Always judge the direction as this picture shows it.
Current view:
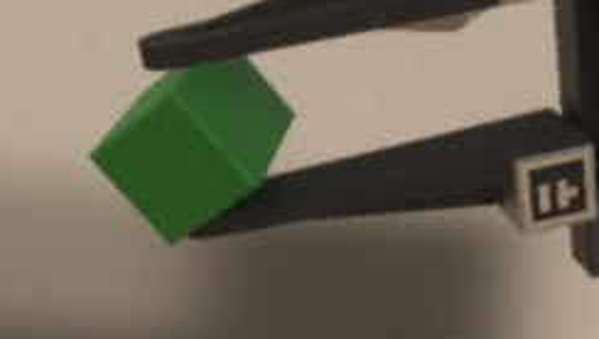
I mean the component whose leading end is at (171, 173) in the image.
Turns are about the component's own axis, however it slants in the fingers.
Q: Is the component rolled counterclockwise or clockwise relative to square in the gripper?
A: Counterclockwise
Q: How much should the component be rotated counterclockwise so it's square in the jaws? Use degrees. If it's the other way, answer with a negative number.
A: -30
